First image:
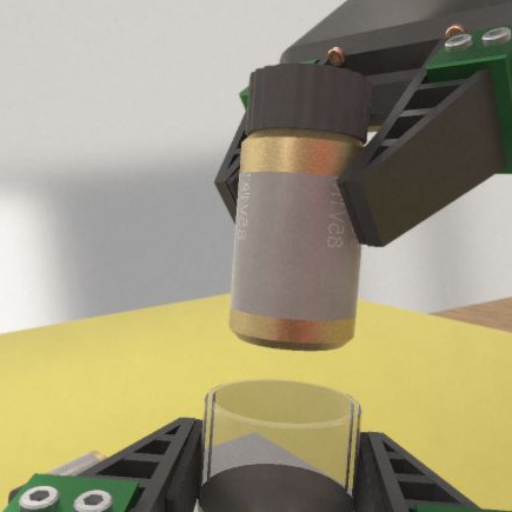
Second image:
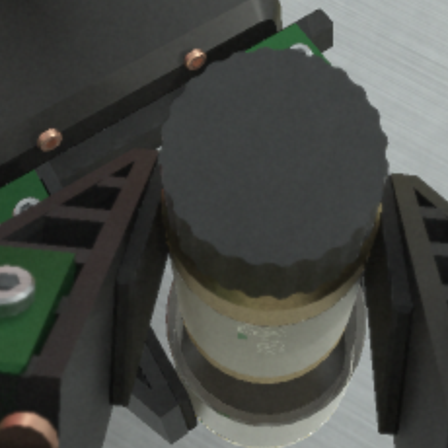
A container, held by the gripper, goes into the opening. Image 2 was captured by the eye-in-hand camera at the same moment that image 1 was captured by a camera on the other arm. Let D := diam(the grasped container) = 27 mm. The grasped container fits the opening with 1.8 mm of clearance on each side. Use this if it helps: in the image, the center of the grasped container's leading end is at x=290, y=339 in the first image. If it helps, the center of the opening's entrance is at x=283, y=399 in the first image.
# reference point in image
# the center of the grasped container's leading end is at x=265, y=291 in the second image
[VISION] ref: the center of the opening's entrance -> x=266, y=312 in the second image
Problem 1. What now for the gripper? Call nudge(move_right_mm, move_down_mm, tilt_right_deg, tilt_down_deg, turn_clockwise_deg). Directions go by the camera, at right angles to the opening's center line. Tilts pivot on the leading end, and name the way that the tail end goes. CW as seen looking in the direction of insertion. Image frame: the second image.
nudge(0.6, -0.3, 0, 0, 0)
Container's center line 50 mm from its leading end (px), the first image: x=308, y=105
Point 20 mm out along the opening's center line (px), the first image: x=289, y=307
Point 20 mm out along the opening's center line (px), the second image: x=269, y=277
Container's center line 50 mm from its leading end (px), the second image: x=272, y=165
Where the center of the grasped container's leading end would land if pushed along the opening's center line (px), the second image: x=262, y=314
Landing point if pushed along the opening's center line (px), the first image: x=286, y=399
